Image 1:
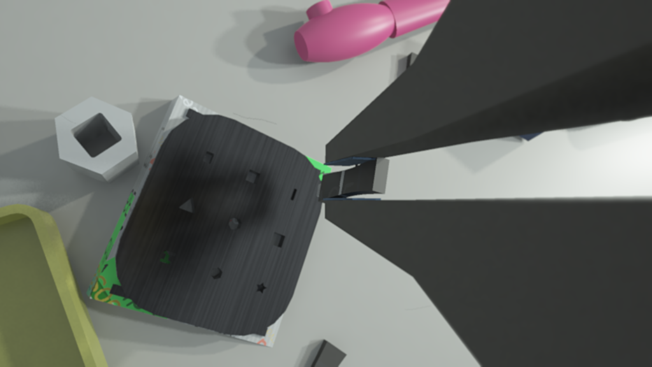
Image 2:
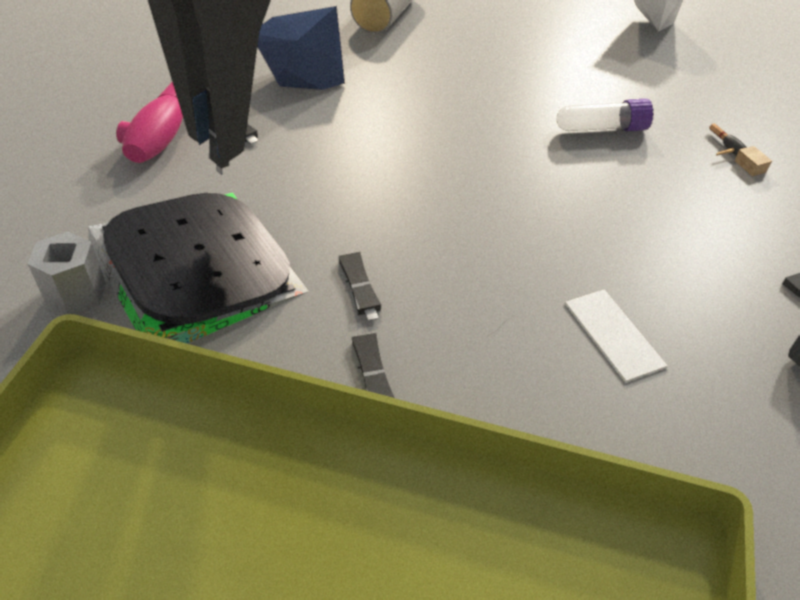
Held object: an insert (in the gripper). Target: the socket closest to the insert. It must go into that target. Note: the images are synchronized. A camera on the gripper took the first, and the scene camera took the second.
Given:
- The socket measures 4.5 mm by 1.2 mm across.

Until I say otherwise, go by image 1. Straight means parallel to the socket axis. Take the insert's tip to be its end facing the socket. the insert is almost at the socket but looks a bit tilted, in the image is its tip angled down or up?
its tip is angled down.
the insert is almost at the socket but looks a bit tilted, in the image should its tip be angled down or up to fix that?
its tip should be angled up.
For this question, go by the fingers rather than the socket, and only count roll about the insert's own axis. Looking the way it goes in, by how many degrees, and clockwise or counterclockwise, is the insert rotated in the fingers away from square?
It's rotated 13° clockwise away from square.
